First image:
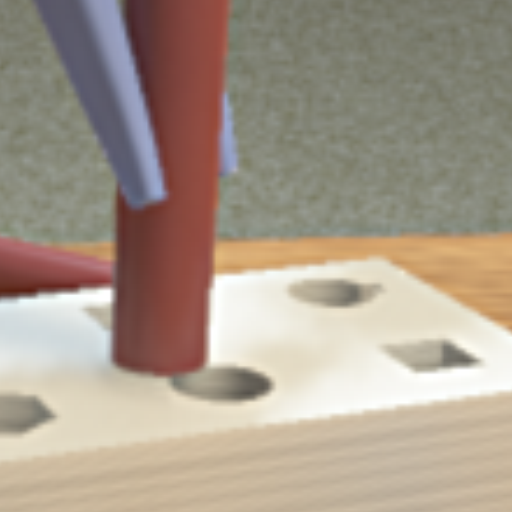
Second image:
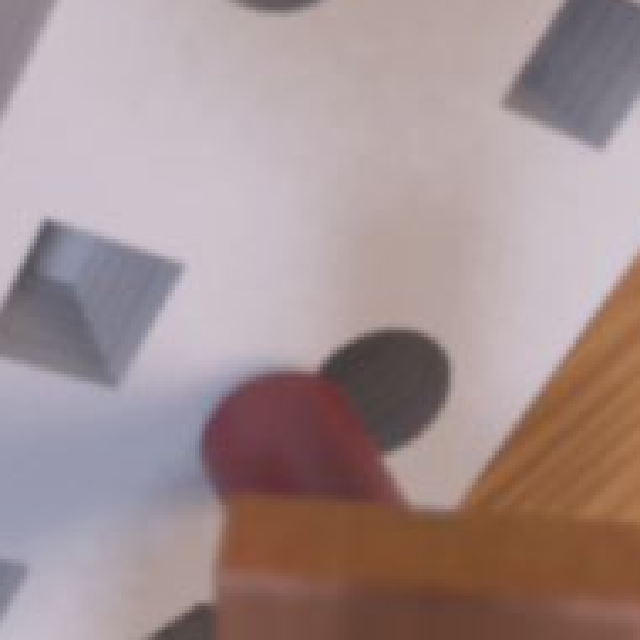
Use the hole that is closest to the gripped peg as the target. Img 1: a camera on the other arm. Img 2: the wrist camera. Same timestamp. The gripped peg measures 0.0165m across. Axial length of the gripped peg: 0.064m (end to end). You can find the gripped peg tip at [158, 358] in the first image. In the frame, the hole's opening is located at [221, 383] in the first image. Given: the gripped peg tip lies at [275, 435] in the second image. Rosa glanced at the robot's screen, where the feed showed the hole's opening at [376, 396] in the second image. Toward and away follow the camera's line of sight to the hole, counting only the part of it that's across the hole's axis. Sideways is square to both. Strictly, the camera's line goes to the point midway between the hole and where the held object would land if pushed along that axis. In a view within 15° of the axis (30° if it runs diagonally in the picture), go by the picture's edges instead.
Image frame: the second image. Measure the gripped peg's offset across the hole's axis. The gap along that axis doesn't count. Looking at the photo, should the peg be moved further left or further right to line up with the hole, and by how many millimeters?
Further right, 11.2 mm

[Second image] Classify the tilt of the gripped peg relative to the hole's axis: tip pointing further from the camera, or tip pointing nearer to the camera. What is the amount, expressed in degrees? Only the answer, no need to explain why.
0 degrees
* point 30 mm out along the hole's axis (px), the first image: [233, 202]
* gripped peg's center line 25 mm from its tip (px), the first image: [166, 210]
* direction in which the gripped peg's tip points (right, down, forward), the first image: [-0.02, 0.87, 0.49]
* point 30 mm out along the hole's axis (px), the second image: [499, 586]
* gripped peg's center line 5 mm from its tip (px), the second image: [290, 465]
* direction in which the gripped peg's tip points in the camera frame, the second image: [-0.28, -0.60, 0.75]
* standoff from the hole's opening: 1.7 mm
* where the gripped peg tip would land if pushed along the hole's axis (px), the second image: [269, 426]
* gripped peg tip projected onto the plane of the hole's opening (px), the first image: [158, 368]
